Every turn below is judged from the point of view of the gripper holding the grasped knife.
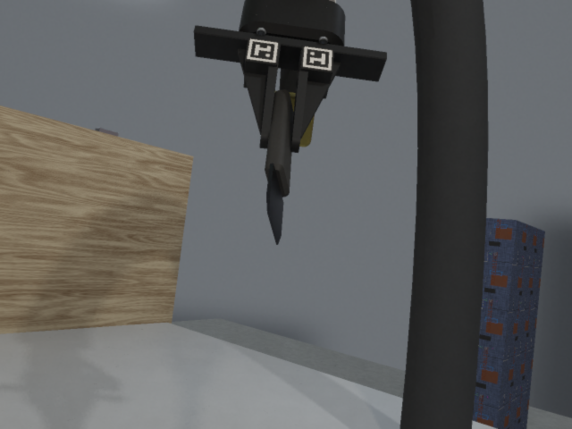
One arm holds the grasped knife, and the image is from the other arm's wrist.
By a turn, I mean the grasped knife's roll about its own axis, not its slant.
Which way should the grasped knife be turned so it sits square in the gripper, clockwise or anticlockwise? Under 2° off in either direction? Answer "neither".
Anticlockwise
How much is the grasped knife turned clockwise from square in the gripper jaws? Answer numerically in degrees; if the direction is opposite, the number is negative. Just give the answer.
18.5
